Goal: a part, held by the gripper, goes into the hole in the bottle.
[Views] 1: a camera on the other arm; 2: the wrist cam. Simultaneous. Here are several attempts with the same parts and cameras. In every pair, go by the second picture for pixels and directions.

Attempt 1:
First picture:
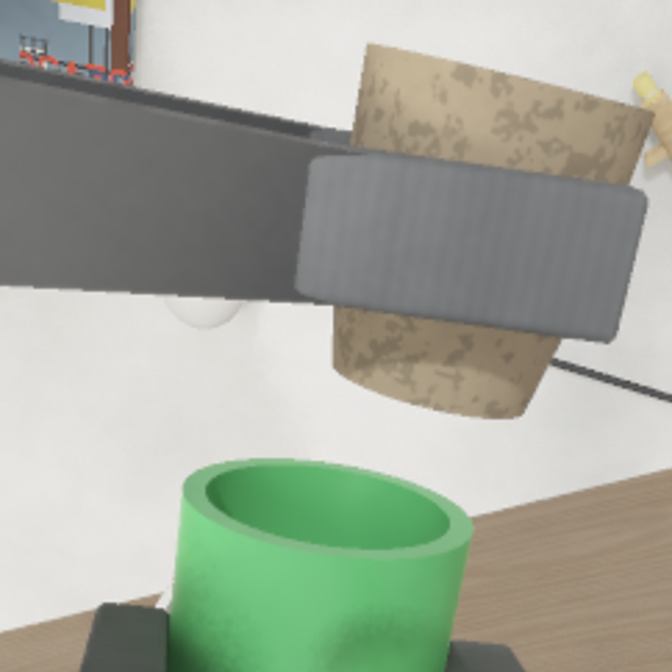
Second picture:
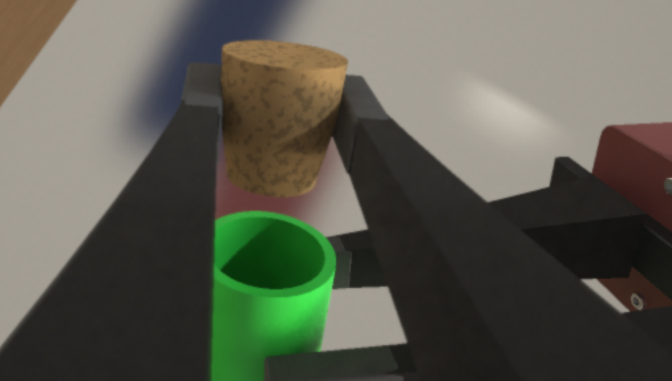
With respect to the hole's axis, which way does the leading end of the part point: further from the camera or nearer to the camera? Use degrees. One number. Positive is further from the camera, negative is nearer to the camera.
-5
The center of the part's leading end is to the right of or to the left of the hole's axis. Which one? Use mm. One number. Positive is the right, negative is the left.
-1.1
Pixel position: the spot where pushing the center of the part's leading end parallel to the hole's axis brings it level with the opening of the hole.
(264, 228)

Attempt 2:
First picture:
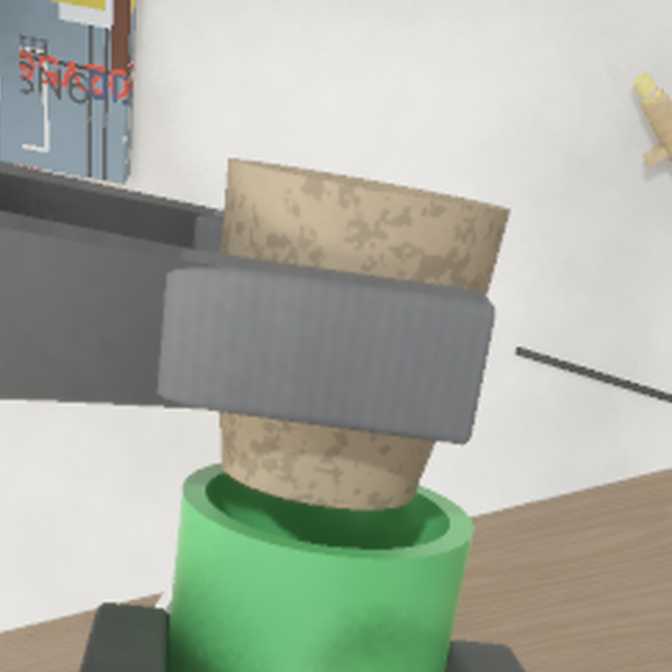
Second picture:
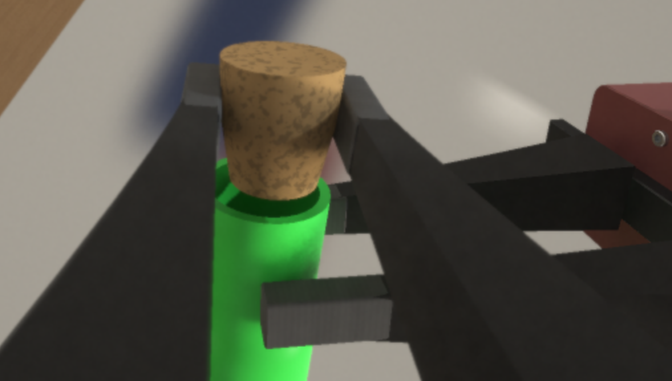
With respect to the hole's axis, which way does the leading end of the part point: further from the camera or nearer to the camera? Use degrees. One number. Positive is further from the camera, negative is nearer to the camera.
-1
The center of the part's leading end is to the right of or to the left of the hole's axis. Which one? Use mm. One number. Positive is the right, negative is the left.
2.0
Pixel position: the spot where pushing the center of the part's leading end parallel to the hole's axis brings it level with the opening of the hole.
(271, 189)

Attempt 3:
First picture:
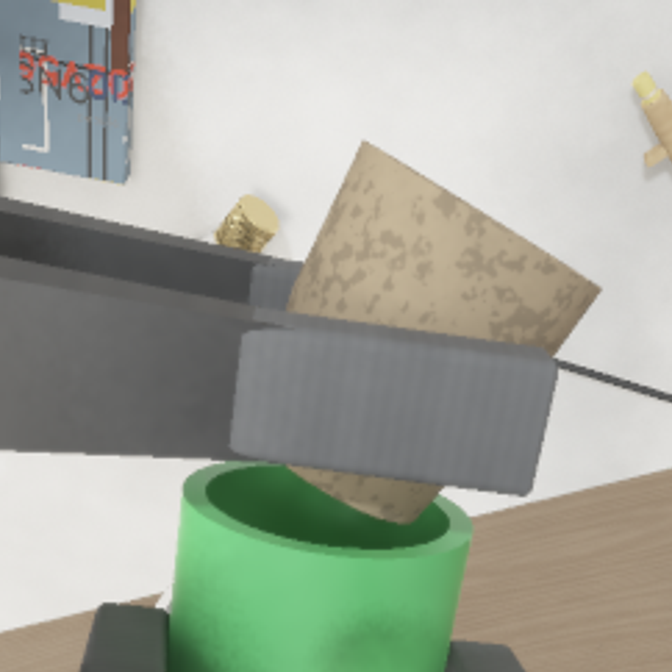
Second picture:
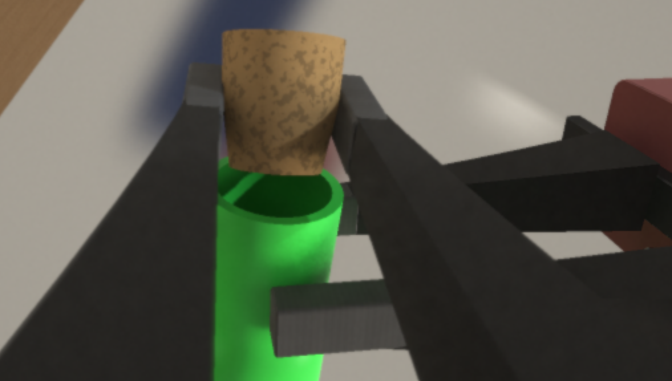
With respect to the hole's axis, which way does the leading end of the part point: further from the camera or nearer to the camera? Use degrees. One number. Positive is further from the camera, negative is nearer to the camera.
-21
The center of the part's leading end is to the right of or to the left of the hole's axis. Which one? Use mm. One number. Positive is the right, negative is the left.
0.0
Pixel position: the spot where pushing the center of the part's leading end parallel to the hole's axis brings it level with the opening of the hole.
(273, 184)

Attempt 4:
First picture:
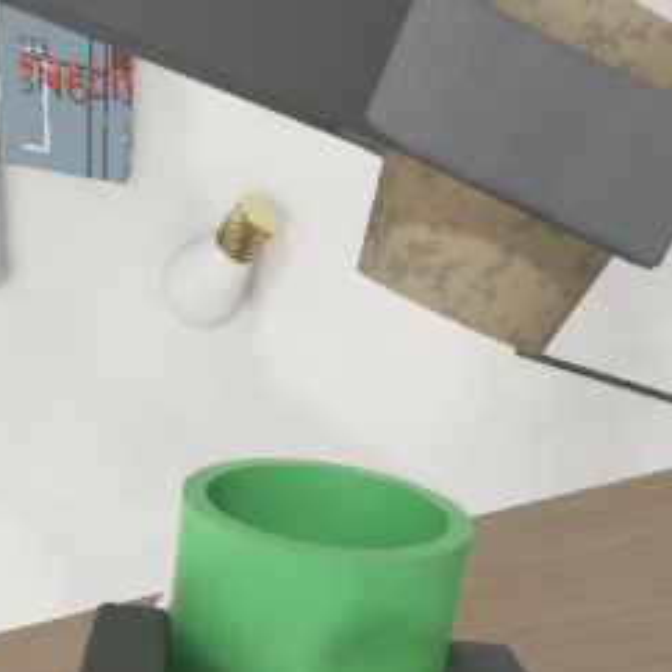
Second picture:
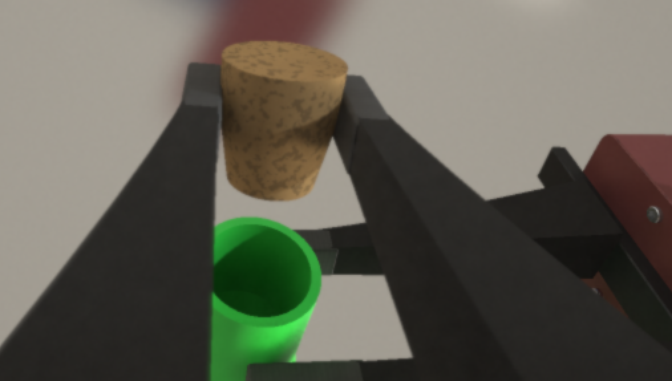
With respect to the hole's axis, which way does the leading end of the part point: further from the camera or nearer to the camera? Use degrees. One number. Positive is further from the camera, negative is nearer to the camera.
-15
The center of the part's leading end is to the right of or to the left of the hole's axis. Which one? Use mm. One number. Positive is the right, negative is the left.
-2.9
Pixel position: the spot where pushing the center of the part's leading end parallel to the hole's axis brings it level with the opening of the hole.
(254, 236)

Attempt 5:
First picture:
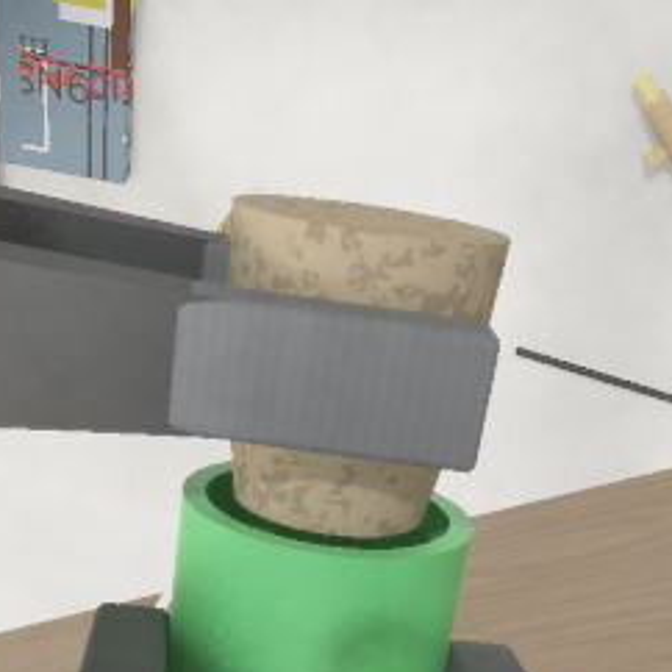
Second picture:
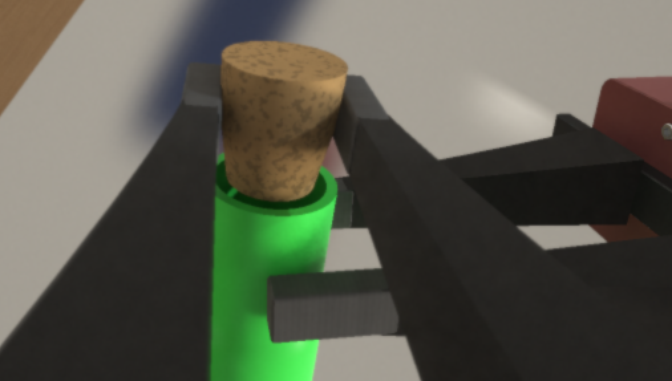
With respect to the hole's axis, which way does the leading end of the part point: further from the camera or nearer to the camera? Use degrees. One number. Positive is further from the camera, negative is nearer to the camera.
0
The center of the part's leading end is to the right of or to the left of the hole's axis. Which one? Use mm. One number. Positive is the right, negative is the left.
0.0
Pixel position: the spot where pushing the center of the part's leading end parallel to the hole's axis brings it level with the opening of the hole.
(270, 178)
